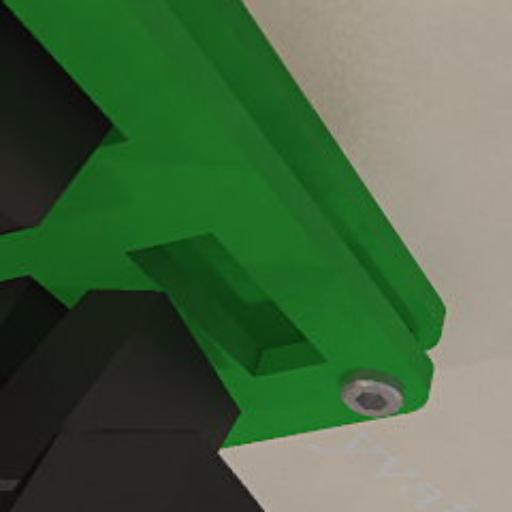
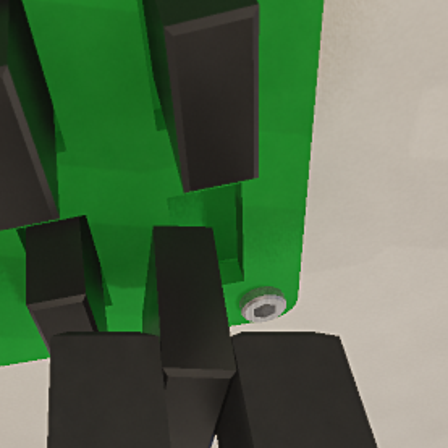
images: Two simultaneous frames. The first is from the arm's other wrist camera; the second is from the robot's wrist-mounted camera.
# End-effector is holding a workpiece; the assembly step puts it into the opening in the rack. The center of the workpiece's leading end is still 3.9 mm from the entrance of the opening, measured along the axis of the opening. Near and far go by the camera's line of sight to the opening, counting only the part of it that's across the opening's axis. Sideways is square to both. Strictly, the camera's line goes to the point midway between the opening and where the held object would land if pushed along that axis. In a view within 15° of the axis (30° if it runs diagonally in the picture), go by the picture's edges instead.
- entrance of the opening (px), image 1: [234, 311]
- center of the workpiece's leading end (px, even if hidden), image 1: [173, 350]
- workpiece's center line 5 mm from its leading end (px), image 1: [147, 388]
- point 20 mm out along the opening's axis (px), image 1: [158, 481]
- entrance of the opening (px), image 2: [208, 242]
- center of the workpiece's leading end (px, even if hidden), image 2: [174, 272]
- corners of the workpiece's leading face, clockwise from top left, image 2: [157, 225], [206, 227], [188, 312], [146, 311]
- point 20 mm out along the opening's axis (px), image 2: [244, 371]
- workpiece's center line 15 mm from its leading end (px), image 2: [183, 367]
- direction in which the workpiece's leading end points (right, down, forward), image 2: [0.05, -0.71, 0.70]
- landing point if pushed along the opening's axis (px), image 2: [169, 250]
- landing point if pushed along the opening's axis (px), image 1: [188, 321]
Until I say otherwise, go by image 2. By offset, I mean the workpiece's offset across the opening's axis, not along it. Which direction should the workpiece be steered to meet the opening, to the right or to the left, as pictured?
It should be steered to the right.
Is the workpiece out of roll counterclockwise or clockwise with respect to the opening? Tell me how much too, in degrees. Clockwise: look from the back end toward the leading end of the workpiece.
clockwise, 12.7°
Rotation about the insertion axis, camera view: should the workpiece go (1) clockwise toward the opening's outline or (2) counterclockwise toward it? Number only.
2
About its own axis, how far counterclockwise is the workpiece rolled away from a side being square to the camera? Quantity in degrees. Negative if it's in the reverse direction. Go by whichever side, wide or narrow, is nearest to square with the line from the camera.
-10.3
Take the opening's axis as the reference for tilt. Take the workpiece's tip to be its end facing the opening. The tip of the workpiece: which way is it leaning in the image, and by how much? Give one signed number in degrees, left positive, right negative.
-4.7°
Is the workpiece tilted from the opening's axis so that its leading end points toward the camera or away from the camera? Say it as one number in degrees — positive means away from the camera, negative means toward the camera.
4.6
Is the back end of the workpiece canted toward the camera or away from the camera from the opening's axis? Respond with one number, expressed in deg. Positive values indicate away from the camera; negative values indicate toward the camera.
-4.6
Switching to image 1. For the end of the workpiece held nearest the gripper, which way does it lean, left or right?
left
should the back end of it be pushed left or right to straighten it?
right
